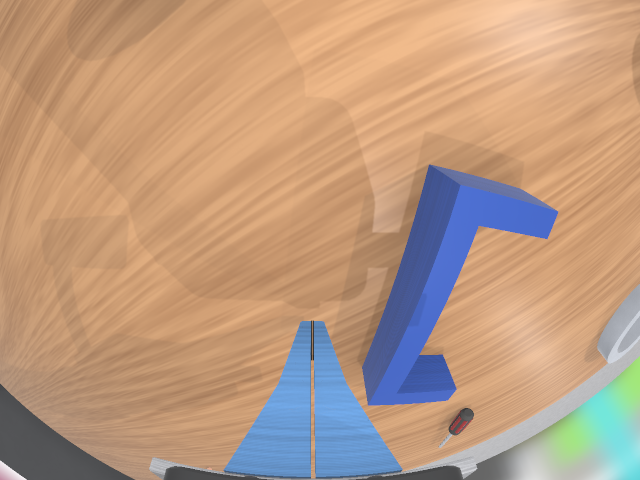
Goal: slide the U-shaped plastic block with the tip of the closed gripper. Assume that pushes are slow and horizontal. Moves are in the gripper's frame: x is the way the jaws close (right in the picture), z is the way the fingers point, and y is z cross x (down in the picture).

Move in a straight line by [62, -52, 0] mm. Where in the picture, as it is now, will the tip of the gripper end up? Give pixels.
[446, 236]

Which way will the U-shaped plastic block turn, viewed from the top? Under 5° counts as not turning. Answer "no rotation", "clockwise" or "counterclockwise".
clockwise

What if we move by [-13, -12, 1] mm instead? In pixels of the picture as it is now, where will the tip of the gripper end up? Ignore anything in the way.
[285, 306]
